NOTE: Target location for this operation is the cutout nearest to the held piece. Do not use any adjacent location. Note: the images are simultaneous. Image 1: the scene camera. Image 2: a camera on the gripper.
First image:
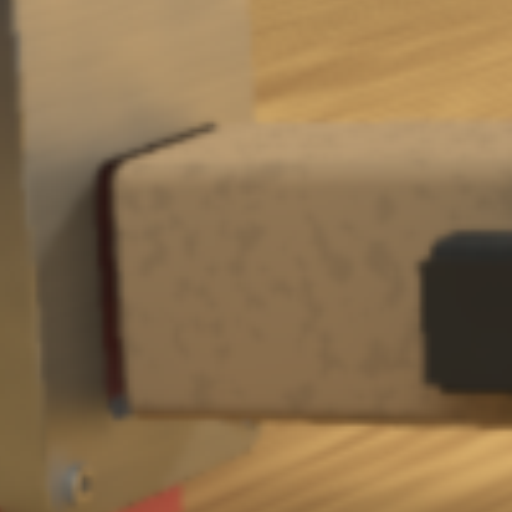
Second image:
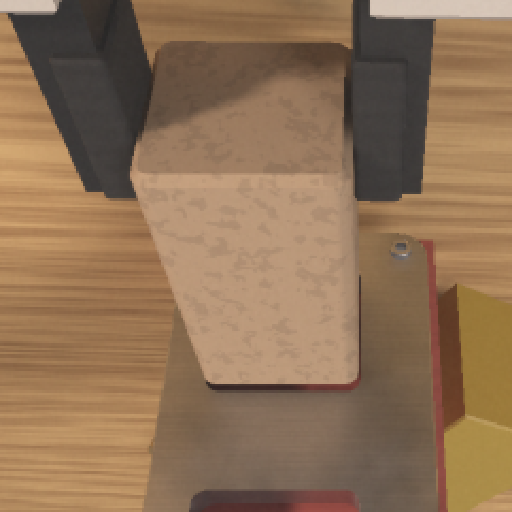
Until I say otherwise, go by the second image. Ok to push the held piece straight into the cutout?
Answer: Yes. It's lined up and straight, so slide it straight in.

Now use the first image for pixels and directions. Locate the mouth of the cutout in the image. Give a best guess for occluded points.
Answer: (165, 270)

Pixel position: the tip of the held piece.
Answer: (177, 269)

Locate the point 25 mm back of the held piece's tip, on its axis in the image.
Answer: (388, 271)

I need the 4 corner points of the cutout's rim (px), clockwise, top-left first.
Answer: (92, 164), (221, 119), (235, 370), (108, 425)

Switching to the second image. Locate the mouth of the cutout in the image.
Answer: (286, 327)

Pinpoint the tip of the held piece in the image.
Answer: (285, 323)

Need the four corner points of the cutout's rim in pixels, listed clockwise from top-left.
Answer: (219, 268), (361, 269), (360, 391), (204, 391)

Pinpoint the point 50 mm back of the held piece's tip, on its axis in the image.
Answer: (248, 108)

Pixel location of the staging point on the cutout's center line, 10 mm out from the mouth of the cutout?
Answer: (281, 295)

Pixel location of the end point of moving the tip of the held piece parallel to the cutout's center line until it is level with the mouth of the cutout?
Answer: (286, 327)

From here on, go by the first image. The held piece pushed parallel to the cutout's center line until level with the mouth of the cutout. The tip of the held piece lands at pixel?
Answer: (166, 269)
